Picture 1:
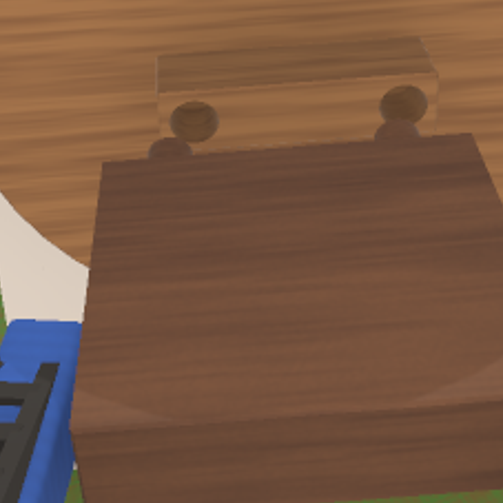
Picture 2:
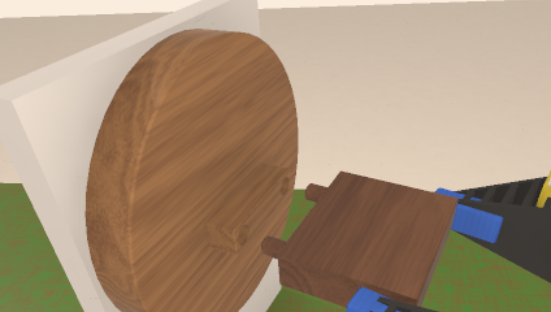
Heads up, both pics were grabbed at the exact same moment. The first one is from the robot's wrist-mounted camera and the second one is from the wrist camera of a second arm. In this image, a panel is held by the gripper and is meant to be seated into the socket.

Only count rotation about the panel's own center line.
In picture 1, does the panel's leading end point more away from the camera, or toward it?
Away

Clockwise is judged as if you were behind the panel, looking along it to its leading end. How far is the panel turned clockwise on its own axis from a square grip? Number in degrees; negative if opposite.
-2.4

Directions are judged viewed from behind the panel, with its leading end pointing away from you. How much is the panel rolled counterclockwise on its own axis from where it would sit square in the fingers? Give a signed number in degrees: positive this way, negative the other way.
+2.4
